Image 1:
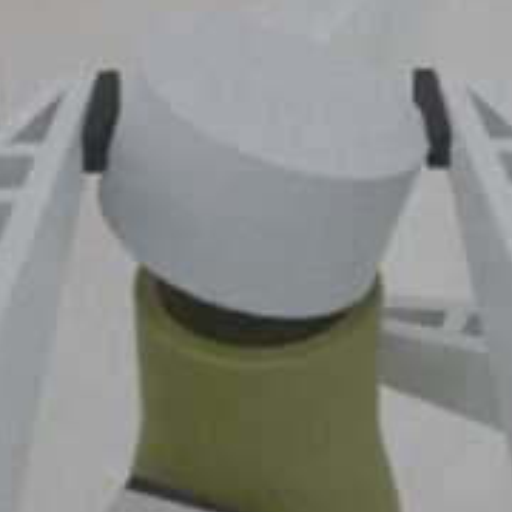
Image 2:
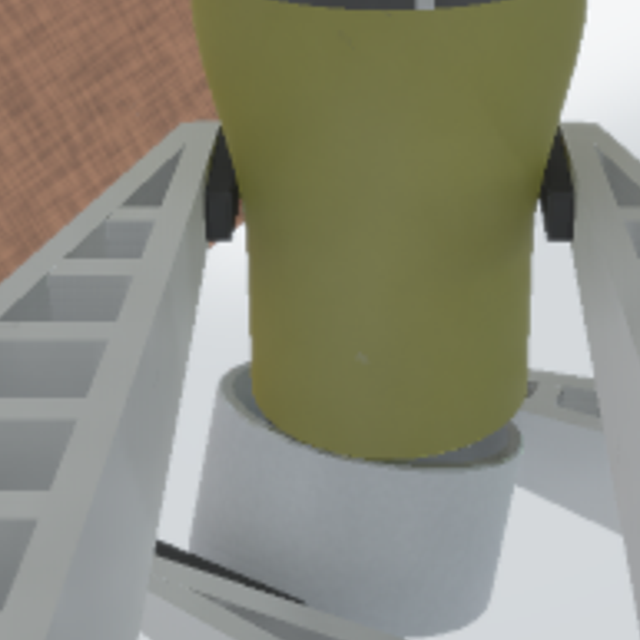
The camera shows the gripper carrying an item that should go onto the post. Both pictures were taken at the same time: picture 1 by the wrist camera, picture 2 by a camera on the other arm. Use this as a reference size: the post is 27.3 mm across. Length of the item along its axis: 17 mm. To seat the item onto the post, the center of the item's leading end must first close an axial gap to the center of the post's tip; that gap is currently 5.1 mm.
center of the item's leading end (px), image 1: [238, 224]
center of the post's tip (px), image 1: [258, 278]
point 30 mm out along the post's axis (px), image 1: [255, 37]
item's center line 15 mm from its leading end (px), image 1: [280, 108]
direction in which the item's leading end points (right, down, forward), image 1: [-0.31, 0.87, 0.39]
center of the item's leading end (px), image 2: [371, 407]
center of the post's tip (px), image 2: [389, 382]
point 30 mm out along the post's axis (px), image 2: [389, 622]
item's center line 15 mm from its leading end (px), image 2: [344, 545]
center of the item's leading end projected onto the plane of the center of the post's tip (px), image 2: [371, 364]
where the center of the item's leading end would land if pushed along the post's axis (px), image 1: [239, 261]
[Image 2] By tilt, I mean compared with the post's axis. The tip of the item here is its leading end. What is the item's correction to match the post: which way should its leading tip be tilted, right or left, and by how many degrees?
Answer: Left, 11 degrees
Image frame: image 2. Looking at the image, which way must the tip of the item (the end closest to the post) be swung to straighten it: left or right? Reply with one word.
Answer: left
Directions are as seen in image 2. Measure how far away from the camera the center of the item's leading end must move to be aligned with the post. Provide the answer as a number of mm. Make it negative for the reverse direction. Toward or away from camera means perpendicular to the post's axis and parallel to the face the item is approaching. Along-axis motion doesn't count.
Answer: -3.2
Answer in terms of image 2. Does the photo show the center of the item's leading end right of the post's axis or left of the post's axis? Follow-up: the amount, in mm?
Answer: left, 1.8 mm
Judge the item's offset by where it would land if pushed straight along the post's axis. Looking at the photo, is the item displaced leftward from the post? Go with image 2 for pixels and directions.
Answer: Yes
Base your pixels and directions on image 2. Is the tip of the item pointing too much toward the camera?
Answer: No
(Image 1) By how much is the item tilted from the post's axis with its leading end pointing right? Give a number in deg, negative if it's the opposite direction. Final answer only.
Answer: -18
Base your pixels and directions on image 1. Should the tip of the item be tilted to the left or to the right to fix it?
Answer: The tip should be tilted to the right.
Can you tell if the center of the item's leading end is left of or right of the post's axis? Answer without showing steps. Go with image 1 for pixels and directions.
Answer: left
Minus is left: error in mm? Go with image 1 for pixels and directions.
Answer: -2.1 mm
